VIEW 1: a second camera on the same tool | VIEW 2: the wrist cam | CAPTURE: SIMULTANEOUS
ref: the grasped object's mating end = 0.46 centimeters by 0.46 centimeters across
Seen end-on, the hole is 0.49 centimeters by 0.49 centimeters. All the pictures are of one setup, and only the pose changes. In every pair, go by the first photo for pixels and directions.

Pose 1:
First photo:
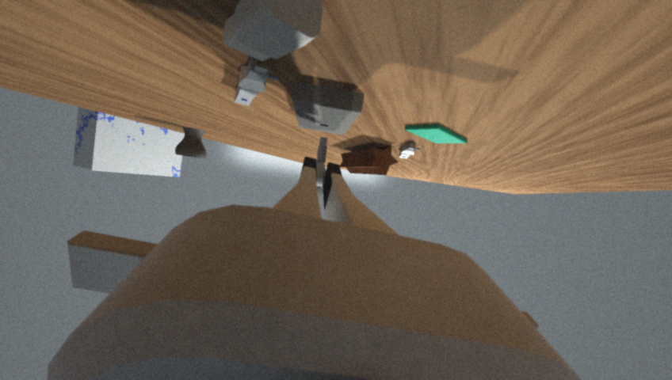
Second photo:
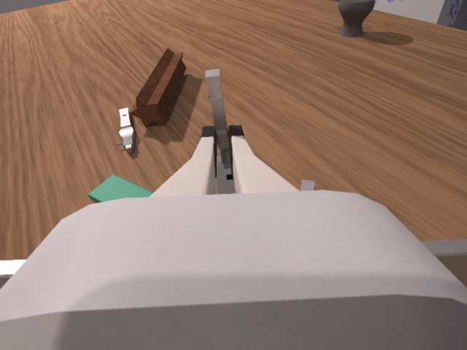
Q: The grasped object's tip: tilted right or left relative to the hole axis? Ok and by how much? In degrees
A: left, 1 degree
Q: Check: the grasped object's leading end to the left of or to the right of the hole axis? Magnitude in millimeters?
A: right, 1 mm
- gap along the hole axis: 8 mm

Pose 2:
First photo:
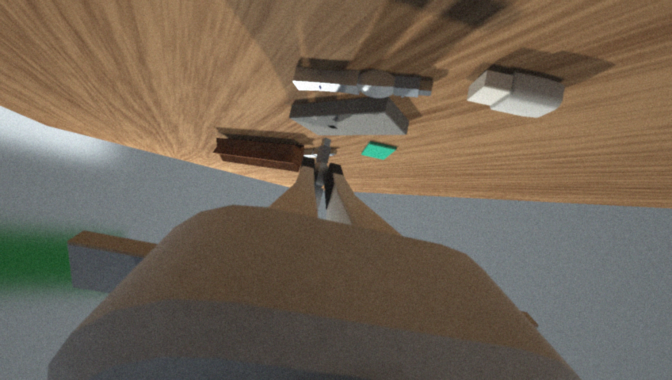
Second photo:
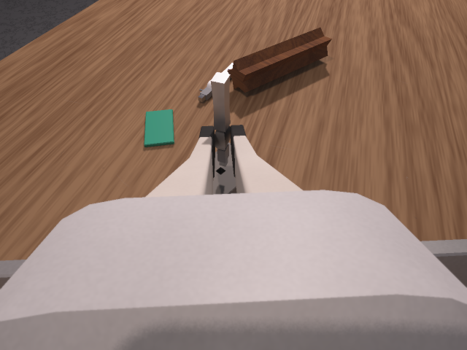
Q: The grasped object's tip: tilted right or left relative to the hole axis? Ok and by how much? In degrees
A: 0 degrees
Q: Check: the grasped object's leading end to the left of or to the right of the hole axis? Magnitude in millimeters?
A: left, 2 mm
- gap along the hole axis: 10 mm

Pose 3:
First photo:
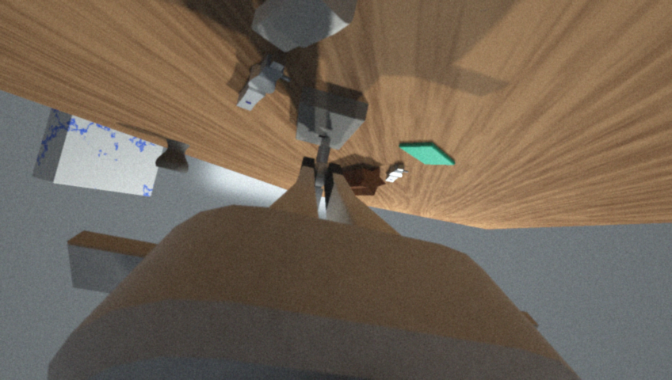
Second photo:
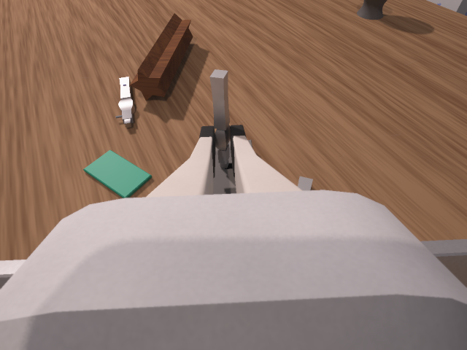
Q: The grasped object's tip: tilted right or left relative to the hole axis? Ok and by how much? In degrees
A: left, 1 degree
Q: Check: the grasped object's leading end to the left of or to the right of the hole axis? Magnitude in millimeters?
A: right, 3 mm
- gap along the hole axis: 0 mm

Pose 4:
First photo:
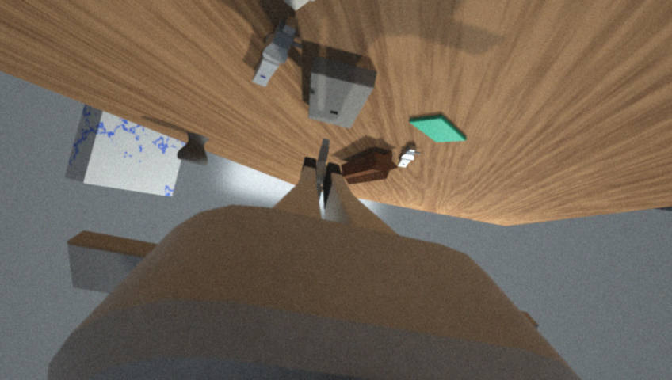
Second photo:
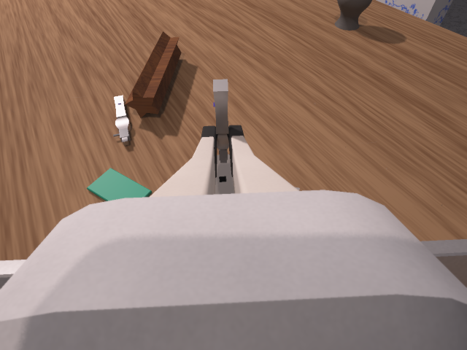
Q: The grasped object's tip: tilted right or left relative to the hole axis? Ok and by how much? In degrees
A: left, 1 degree
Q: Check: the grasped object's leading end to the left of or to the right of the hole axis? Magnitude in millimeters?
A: left, 1 mm
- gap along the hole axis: 20 mm

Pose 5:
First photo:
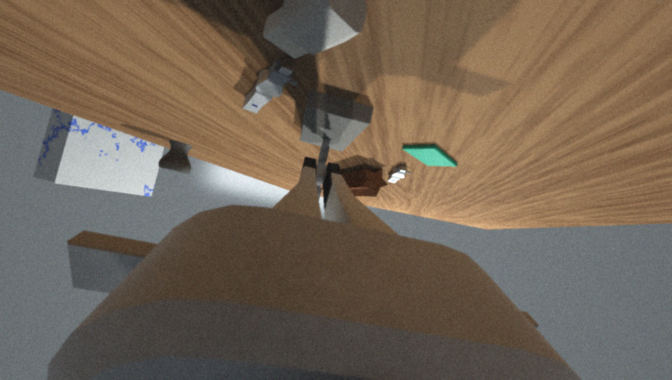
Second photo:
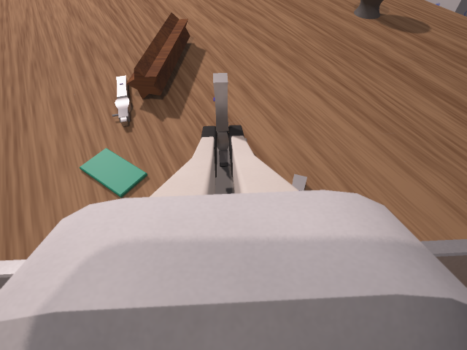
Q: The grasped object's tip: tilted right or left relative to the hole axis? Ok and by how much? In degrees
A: 0 degrees
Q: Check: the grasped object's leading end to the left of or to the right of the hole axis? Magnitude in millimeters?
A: 0 mm
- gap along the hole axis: 0 mm
